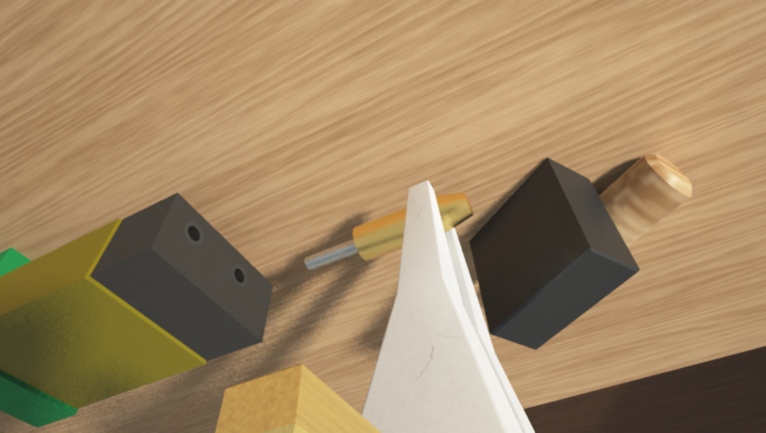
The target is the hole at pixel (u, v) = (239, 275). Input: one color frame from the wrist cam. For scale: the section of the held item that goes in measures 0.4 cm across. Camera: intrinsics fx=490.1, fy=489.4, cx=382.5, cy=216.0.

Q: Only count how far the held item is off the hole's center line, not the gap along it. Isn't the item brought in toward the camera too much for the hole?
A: No
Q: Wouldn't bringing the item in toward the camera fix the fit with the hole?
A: Yes
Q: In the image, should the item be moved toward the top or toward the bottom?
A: Top
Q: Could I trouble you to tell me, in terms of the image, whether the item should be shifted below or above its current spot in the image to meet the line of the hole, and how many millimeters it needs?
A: Above, 4.2 mm
